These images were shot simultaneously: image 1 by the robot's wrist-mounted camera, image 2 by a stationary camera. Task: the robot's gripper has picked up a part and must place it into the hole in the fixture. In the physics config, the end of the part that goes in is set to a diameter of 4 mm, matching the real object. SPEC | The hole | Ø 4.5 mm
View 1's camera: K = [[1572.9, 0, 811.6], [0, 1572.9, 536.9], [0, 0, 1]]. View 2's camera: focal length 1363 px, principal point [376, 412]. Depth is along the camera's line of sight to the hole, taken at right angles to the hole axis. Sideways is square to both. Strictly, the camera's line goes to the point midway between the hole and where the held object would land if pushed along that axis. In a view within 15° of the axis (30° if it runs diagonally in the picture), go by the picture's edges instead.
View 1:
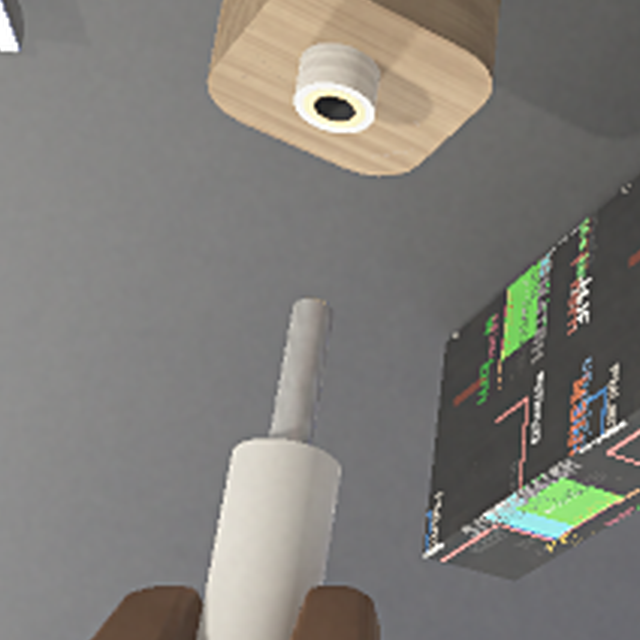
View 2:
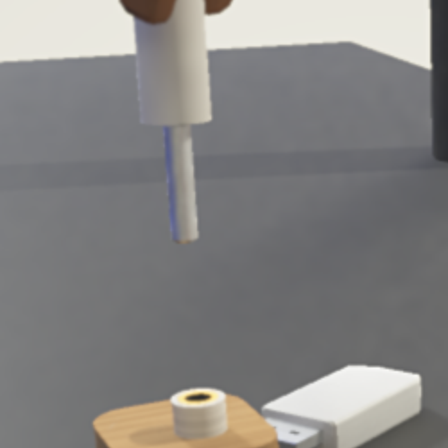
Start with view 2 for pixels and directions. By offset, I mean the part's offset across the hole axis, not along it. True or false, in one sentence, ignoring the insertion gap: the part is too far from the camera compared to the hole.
False, it is not too far from the camera.

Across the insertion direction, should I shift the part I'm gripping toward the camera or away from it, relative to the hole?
I should shift it away from the camera.

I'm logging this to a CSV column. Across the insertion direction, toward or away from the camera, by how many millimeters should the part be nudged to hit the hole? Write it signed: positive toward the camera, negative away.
-1.6
